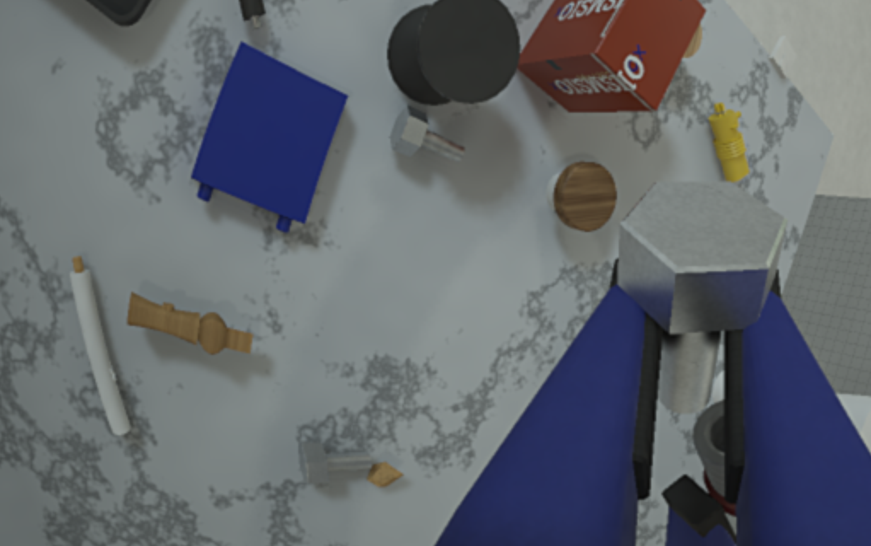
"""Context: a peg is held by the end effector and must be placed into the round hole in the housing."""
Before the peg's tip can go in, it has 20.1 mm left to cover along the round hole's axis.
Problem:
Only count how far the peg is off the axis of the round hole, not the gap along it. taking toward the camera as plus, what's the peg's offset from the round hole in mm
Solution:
+3 mm
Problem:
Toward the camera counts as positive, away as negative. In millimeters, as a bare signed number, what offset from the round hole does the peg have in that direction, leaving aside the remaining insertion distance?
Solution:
3
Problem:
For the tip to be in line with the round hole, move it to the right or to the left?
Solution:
right
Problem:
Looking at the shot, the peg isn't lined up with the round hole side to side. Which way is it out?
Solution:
Left
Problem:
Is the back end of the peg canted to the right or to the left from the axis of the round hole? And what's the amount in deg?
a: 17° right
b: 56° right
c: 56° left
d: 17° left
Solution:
a
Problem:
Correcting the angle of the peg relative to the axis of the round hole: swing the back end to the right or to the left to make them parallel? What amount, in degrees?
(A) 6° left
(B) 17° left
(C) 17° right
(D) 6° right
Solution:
B
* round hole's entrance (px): [734, 430]
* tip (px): [683, 393]
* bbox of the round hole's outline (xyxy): [708, 409, 760, 452]
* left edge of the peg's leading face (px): [657, 396]
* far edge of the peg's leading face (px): [677, 373]
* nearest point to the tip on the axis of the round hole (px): [714, 370]
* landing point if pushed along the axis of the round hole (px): [707, 450]
